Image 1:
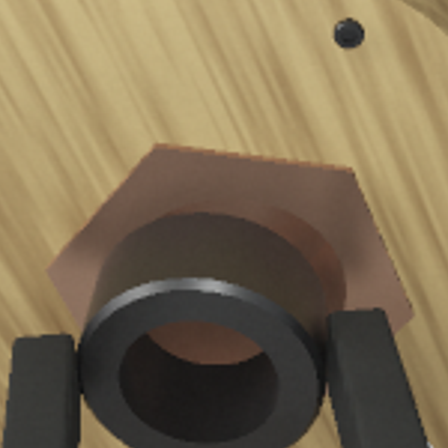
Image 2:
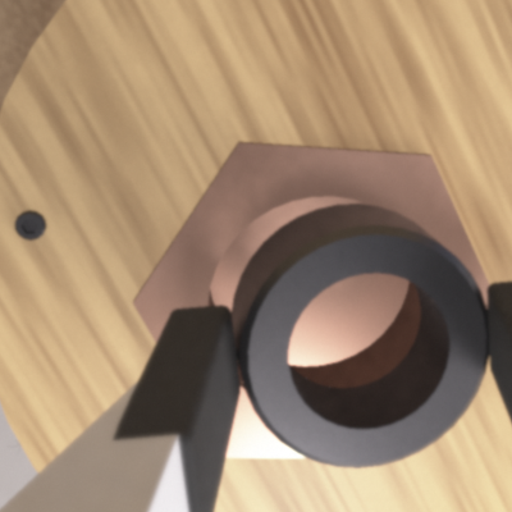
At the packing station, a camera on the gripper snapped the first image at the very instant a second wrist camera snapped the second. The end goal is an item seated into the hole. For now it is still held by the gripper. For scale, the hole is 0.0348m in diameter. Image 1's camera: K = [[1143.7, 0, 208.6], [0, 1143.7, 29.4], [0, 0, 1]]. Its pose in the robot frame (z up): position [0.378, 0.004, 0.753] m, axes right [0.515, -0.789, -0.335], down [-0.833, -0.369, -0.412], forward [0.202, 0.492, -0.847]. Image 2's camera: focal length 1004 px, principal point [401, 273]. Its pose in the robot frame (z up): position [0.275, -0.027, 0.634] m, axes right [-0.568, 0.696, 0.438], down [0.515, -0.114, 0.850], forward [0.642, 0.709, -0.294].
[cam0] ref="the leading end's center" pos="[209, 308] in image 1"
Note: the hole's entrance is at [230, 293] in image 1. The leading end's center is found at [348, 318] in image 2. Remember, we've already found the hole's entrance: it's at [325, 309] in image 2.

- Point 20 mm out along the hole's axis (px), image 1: [228, 390]
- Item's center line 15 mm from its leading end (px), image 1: [198, 381]
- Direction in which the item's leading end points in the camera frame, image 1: [0.10, -0.45, 0.89]
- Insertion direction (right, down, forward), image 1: [0.03, -0.45, 0.89]
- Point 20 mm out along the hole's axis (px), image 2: [341, 355]
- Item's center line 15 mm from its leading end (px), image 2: [369, 351]
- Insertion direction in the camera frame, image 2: [-0.18, -0.27, 0.95]
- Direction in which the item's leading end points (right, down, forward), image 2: [-0.24, -0.26, 0.94]
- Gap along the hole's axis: 3.8 mm
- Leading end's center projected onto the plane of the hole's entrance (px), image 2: [345, 310]
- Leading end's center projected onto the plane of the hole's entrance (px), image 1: [210, 291]

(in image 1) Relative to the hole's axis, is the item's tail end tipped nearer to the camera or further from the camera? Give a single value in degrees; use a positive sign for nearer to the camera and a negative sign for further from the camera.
0

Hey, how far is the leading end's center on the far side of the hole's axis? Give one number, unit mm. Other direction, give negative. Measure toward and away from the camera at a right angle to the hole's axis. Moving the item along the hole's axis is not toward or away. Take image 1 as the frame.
-0.3

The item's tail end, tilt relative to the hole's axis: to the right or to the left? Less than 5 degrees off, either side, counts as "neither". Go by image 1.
neither

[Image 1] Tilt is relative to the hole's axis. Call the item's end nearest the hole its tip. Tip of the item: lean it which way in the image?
Left
